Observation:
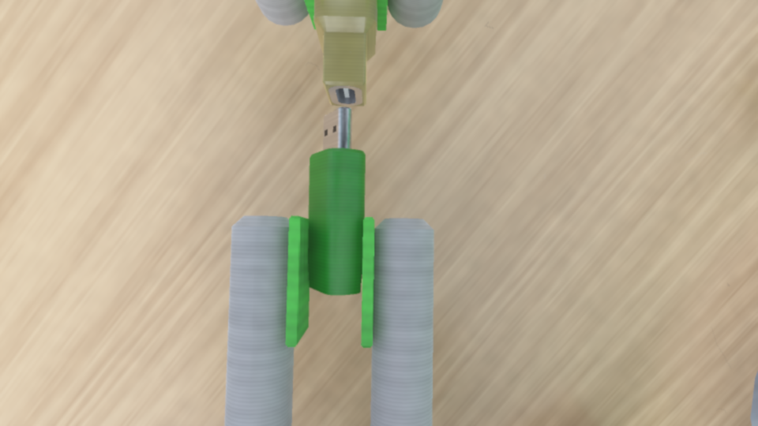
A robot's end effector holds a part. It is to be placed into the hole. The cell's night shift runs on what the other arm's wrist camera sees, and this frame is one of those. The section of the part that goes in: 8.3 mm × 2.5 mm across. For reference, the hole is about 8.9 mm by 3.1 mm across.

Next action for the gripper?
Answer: Roll the part 28.3° anticlockwise, as seen from its tail end. Move the part 1.4 mm to the right and 0.8 mm nearer to the camera. Then guide it straight in.
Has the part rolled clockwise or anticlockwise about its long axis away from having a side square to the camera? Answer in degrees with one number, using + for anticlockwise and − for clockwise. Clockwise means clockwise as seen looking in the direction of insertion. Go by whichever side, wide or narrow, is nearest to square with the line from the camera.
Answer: -23.7
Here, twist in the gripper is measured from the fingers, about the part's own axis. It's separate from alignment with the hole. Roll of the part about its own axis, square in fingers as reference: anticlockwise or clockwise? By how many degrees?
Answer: Clockwise, 28.3°
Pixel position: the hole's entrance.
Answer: [346, 96]
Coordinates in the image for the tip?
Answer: [337, 112]
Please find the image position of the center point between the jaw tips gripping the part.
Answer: [335, 218]
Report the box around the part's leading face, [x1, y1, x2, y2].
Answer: [323, 106, 352, 117]
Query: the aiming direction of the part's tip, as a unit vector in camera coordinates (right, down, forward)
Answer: [0.02, -1.00, 0.01]
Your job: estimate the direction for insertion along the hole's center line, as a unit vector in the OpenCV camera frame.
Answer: [0.02, -1.00, 0.01]
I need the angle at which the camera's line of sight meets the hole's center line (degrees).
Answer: 73.4°
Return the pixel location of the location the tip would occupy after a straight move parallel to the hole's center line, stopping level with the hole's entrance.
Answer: [337, 97]
